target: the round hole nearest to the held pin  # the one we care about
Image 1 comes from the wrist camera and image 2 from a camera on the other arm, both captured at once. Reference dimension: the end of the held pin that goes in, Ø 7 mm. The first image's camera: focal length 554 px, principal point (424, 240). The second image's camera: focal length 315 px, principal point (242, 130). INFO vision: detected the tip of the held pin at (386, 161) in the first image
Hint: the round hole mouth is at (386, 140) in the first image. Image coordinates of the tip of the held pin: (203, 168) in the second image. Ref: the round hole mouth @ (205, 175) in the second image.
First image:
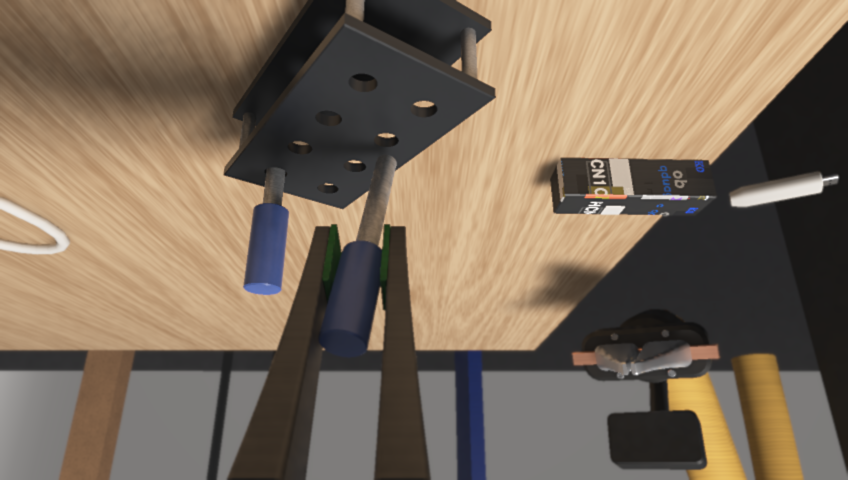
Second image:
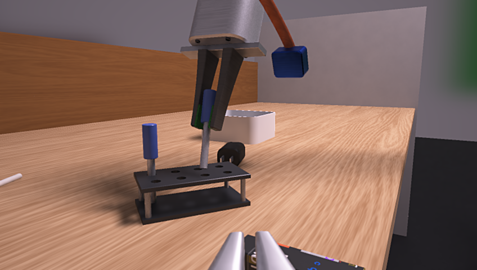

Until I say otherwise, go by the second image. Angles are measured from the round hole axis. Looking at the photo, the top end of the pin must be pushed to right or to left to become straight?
left
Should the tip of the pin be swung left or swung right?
It should be swung right.
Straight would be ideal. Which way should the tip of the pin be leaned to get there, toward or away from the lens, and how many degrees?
Away from the lens, 20.0°
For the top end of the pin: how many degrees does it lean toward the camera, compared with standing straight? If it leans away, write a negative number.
-20.0°
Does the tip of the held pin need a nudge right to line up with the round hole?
Yes
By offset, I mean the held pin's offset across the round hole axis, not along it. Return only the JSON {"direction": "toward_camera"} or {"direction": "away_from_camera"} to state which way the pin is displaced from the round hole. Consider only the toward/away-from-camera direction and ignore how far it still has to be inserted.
{"direction": "toward_camera"}
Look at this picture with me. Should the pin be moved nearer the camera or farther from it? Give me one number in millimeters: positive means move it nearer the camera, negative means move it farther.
-2.5 mm
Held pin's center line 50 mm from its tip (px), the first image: (359, 273)
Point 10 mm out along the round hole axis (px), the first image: (385, 165)
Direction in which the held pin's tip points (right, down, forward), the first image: [0.11, -0.73, 0.67]
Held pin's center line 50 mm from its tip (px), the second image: (208, 115)
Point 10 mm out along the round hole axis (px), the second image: (204, 164)
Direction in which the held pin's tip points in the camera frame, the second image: [-0.07, 0.98, -0.20]
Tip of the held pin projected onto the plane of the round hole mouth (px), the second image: (203, 175)
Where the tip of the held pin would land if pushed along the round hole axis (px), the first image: (387, 145)
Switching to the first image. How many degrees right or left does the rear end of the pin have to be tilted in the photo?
7.8° right.
